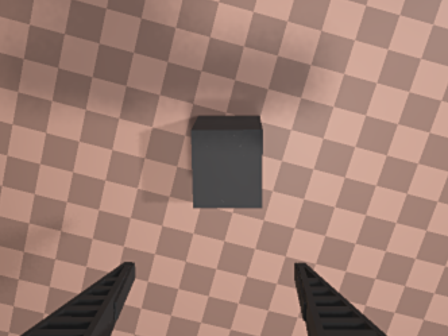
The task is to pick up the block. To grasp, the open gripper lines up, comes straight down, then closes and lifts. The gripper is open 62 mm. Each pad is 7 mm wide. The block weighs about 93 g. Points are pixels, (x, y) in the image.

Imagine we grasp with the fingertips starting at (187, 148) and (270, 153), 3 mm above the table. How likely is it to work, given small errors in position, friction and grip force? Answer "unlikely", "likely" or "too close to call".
likely
